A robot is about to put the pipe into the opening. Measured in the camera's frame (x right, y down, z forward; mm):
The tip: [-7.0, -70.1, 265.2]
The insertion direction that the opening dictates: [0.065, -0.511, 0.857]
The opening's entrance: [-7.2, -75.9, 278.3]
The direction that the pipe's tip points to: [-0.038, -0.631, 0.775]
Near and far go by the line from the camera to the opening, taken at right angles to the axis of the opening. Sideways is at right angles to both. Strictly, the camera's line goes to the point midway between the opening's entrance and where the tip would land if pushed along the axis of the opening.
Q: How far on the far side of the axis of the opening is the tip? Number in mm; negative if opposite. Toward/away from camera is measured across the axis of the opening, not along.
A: -1.9
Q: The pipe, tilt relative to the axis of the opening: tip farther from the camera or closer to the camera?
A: Closer
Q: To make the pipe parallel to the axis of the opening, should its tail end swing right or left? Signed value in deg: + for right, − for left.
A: -8
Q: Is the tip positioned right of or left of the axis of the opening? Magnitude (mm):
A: 0.6 mm right
